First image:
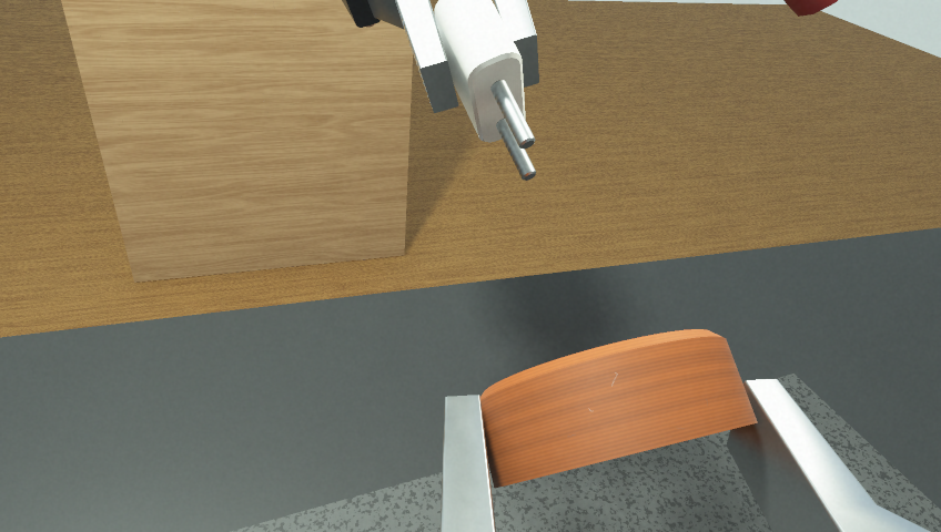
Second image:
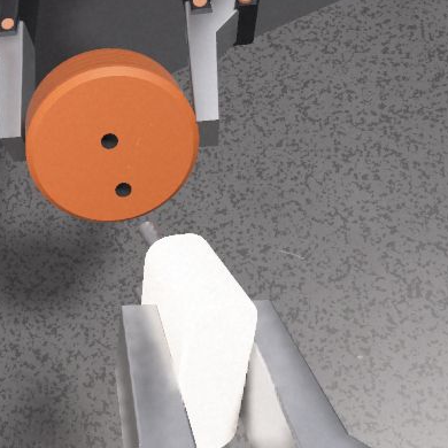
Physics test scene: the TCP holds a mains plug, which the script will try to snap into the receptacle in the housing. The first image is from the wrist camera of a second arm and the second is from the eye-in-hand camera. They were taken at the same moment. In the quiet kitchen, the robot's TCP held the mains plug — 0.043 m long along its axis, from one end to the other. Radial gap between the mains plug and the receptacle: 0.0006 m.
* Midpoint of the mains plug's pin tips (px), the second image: (143, 260)
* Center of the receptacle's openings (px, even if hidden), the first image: (588, 371)
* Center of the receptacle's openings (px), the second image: (116, 166)
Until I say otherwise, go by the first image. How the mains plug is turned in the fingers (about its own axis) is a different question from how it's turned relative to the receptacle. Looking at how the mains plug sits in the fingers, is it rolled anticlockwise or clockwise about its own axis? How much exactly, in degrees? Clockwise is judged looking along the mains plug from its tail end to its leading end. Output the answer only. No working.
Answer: 0°
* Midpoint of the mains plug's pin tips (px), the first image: (529, 161)
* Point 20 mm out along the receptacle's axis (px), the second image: (125, 196)
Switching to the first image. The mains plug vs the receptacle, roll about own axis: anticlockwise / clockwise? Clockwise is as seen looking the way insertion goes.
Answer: Clockwise
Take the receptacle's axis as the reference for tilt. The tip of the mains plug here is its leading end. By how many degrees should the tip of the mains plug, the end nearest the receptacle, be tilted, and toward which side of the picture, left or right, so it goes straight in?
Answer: 9° to the left
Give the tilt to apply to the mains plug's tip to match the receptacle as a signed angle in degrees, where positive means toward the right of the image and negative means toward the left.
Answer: -9°
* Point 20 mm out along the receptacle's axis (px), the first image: (564, 292)
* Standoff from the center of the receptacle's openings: 55.7 mm
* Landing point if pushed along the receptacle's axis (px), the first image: (591, 369)
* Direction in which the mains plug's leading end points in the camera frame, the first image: [0.38, 0.87, -0.32]
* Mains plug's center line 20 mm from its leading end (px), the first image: (498, 100)
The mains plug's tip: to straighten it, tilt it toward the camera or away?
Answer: Toward, by 2°.
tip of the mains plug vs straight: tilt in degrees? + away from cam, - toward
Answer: +2°
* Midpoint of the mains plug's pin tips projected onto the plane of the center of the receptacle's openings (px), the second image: (115, 160)
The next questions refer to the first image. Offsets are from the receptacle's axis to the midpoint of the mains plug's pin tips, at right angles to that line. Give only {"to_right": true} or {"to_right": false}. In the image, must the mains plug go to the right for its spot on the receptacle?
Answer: {"to_right": false}
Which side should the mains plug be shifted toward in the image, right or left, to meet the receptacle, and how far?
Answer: Left, 0.8 mm
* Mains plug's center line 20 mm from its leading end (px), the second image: (172, 309)
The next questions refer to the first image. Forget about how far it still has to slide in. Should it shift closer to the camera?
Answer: No
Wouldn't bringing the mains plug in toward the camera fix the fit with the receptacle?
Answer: No
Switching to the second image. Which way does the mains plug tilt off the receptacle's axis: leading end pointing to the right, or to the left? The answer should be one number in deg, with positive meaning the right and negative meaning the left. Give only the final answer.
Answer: -9
